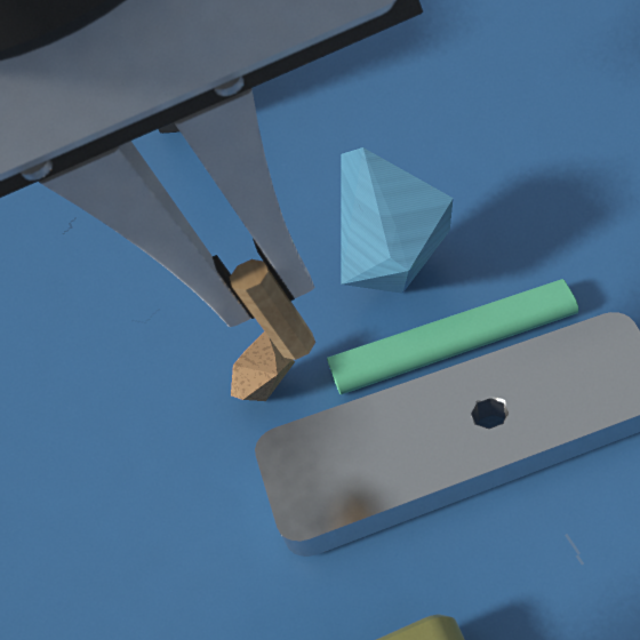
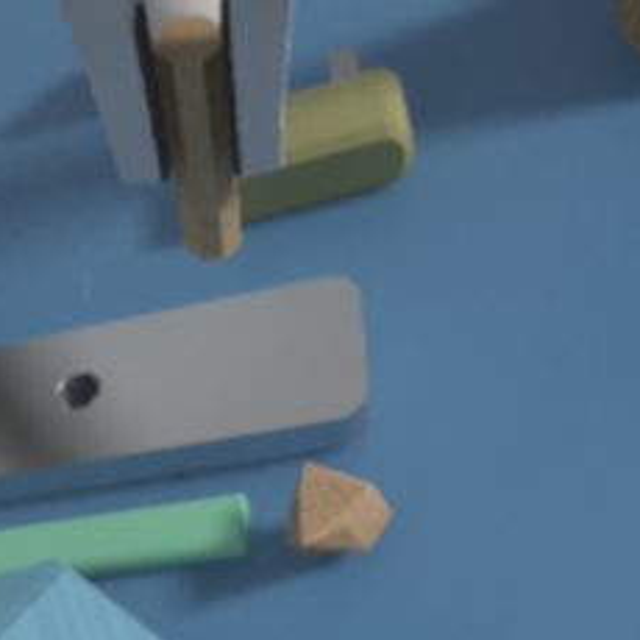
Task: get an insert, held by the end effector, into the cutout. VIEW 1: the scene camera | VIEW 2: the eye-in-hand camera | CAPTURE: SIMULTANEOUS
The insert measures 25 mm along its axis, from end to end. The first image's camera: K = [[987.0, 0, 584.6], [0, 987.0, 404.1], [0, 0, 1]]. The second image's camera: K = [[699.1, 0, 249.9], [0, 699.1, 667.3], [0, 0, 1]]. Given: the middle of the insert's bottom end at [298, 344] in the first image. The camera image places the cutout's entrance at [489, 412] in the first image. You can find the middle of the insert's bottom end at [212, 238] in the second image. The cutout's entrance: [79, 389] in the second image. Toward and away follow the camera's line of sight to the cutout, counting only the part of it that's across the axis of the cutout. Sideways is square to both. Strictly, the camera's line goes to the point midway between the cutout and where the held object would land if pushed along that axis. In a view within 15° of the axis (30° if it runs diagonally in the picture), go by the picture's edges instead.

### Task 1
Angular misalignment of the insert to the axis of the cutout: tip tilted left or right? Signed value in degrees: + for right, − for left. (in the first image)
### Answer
10
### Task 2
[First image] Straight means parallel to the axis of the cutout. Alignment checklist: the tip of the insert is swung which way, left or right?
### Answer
right
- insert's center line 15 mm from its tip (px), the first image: [269, 303]
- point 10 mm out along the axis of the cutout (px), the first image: [486, 389]
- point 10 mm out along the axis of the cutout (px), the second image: [55, 353]
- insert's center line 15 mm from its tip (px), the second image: [199, 130]
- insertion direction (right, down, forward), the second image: [0.23, 0.34, 0.91]
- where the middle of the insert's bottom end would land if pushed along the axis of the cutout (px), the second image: [263, 402]
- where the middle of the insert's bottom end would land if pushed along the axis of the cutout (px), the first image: [331, 430]
